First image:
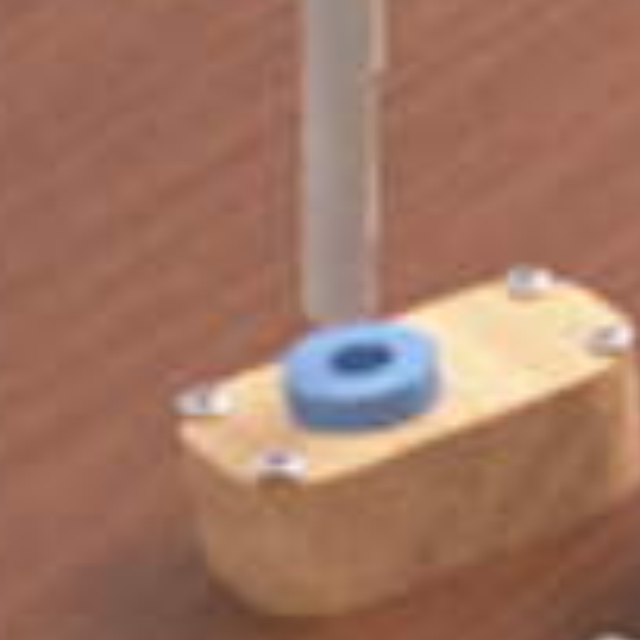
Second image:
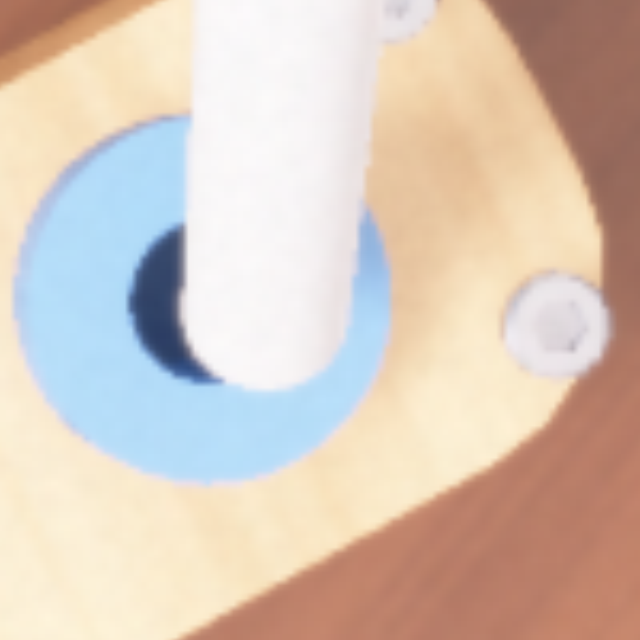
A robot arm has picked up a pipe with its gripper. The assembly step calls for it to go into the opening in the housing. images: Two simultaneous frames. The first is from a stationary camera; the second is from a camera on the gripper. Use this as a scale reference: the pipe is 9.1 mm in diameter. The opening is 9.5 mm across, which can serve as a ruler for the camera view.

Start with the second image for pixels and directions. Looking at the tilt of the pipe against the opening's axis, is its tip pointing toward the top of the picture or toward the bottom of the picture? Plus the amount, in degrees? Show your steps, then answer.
Tip at [265, 312]
30 mm back along its center line: [285, 67]
If it were straight, that would be at [384, 347]
The difference has a component of 278.4 px toward the top of the picture
At about 20.4 px/mm, that's 278.4 / 20.4 = 13.6 mm
Its tail end leans asin(13.6 / 30) = 27° that way, so its tip points toward the bottom of the picture
Answer: 27° down
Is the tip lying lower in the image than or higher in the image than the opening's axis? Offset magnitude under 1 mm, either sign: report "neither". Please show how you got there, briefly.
Tip at [265, 312], opening at [211, 301]
Gap along the axis ≈ 8.9 mm
Pushed straight in, it lands at [235, 304]
Its miss has a component of 3.3 px toward the bottom of the picture
Scale that way ≈ 17.7 px/mm
Offset = 3.3 / 17.7 = 0.2 mm
Answer: neither
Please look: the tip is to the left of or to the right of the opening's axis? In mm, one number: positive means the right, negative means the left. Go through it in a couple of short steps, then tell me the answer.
Tip at [265, 312], opening at [211, 301]
Gap along the axis ≈ 8.9 mm
Pushed straight in, it lands at [235, 304]
Its miss has a component of 24.1 px to the right
Scale that way ≈ 17.39 px/mm
Offset = 24.1 / 17.39 = 1.4 mm
Answer: 1.4
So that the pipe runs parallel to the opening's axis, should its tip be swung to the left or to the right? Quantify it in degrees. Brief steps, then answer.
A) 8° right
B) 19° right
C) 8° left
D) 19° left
Tip at [265, 312]
30 mm back along its center line: [285, 67]
If it were straight, that would be at [384, 347]
The difference has a component of 85.3 px to the left
At about 19.93 px/mm, that's 85.3 / 19.93 = 4.3 mm
Its tail end leans asin(4.3 / 30) = 8° that way, so its tip points to the right
Answer: C
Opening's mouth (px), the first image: [359, 359]
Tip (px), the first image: [338, 301]
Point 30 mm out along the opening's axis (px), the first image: [324, 156]
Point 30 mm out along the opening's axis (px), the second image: [319, 333]
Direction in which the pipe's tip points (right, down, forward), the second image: [-0.01, 0.35, 0.94]
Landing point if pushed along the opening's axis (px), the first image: [348, 360]
